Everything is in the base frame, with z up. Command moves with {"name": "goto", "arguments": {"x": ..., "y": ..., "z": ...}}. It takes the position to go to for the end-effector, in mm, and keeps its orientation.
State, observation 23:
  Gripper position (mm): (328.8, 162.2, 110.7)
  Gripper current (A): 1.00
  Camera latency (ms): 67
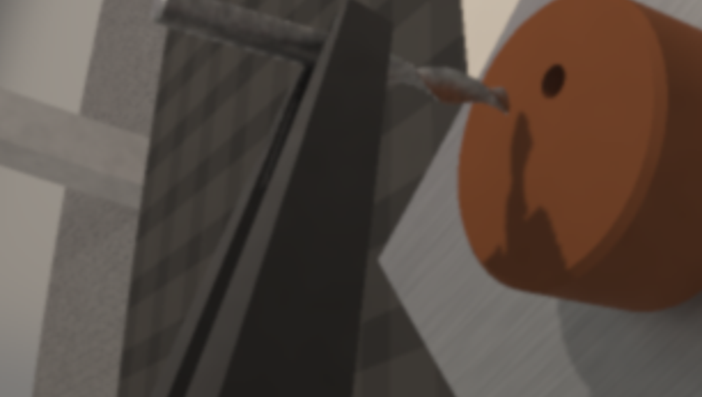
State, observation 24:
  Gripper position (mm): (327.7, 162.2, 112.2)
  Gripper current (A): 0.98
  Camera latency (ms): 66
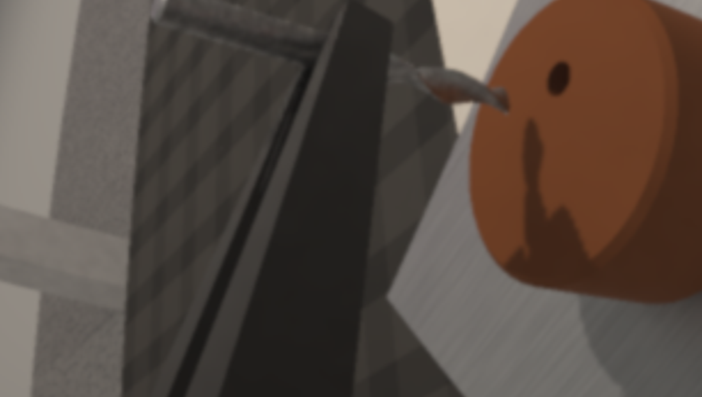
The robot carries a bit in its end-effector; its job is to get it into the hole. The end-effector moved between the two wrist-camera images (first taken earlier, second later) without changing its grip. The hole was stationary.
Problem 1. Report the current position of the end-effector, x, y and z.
(327.7, 162.2, 112.2)
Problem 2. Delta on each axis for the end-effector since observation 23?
(-1.1, 0.0, 1.5)
